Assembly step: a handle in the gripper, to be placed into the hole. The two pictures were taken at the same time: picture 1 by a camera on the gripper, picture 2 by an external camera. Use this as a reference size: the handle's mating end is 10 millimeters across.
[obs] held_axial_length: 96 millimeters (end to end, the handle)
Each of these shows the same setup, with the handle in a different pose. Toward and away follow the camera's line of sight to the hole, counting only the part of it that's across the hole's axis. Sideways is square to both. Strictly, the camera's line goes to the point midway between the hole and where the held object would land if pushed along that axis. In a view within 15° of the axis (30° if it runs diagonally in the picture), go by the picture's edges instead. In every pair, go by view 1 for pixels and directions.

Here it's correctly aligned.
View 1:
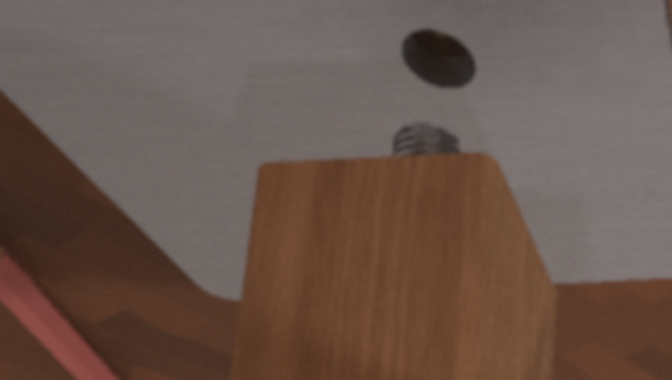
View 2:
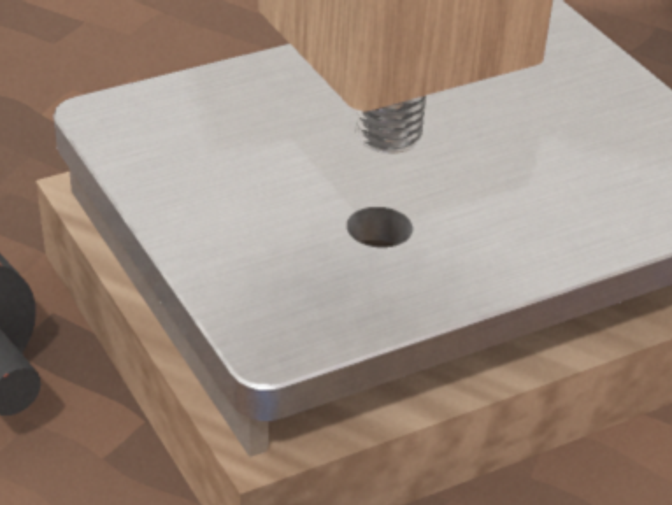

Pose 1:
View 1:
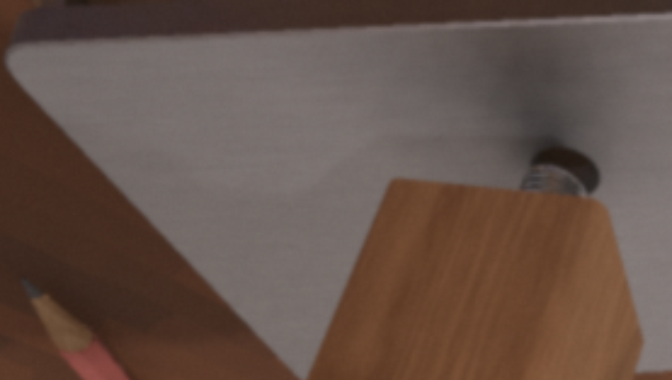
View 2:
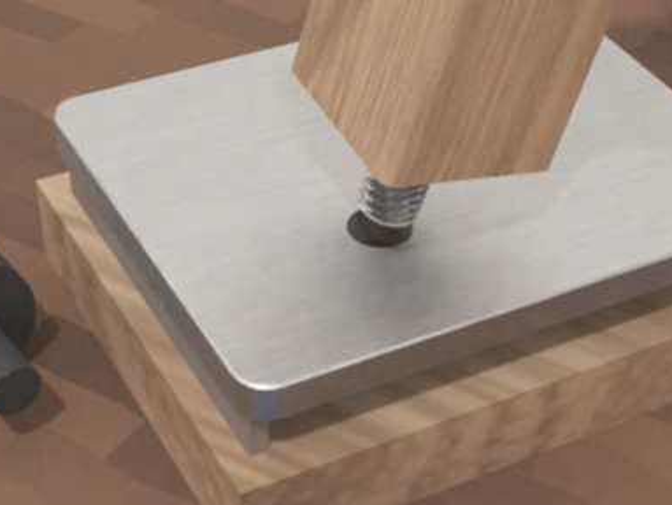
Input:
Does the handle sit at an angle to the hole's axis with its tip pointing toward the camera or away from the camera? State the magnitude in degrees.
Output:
Away, 1°
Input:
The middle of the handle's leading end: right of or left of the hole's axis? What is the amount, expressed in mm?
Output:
Left, 1.2 mm
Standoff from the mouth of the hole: 2.5 mm

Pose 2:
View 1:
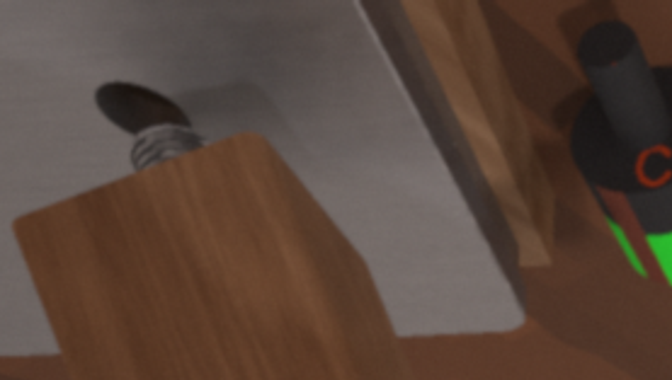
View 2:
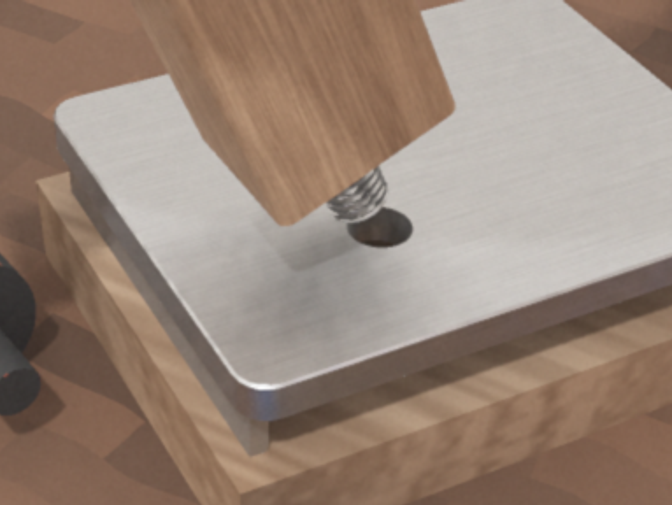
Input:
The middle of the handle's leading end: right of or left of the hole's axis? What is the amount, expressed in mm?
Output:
Right, 3.6 mm
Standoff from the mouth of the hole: 3.9 mm

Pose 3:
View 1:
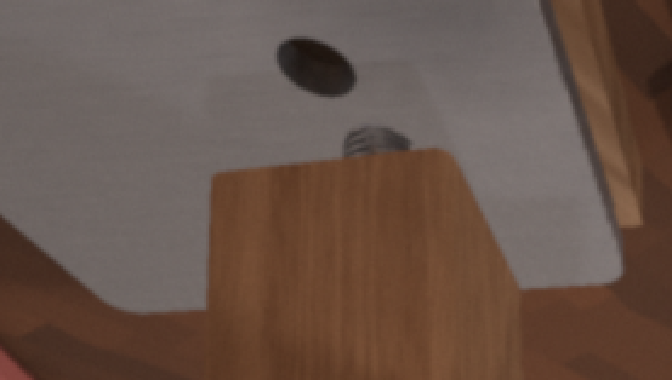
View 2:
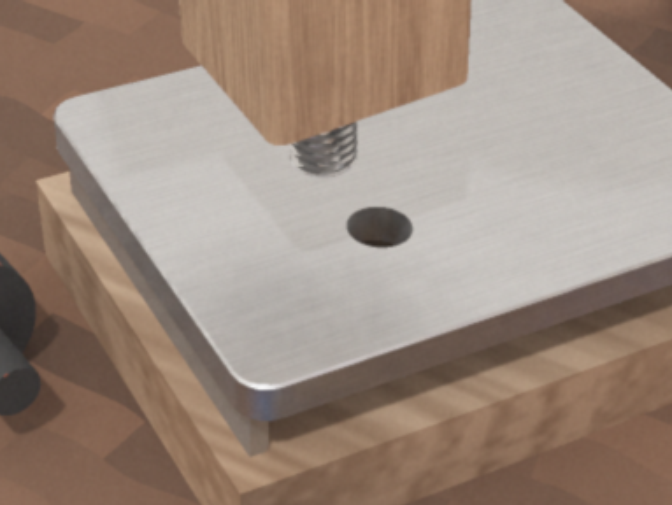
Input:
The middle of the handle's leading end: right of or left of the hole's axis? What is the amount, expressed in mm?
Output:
Right, 9.3 mm
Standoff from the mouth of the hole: 14.7 mm

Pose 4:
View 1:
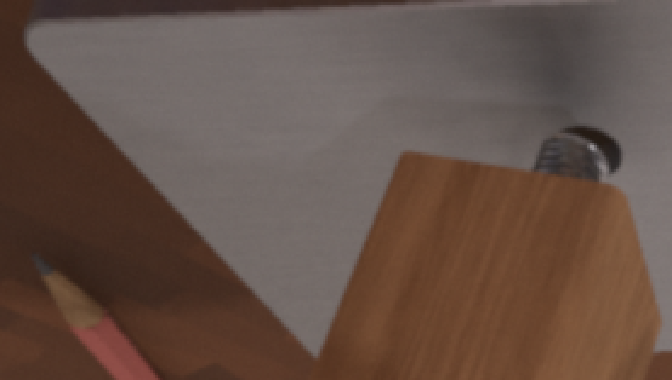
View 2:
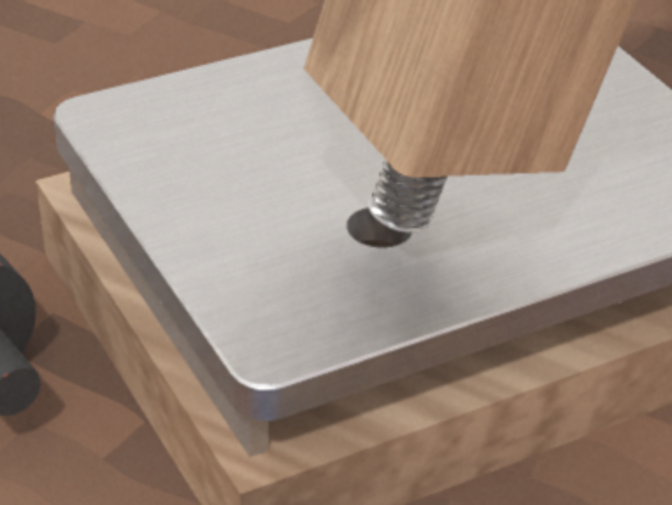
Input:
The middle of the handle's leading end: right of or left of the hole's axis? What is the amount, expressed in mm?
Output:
Left, 1.6 mm
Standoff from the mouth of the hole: 4.9 mm

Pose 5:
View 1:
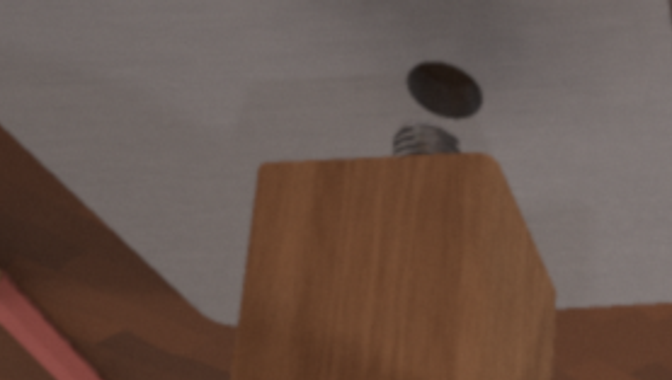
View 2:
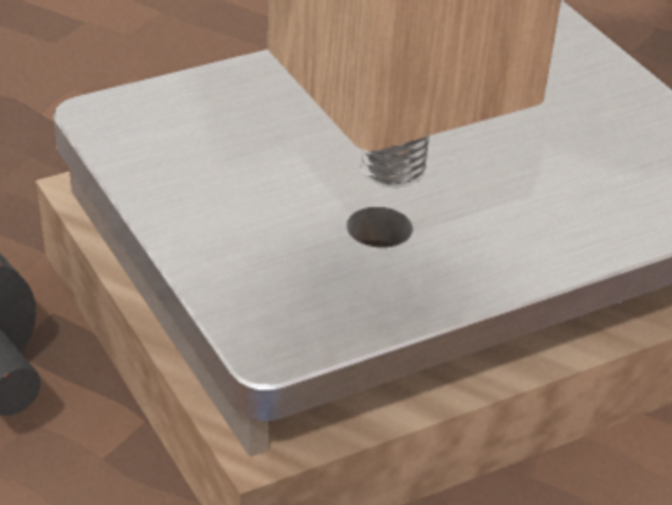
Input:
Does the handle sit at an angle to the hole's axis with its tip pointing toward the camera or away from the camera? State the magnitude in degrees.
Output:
0°
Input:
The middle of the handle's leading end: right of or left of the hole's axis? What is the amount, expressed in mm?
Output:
Left, 1.3 mm
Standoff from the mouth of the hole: 9.8 mm
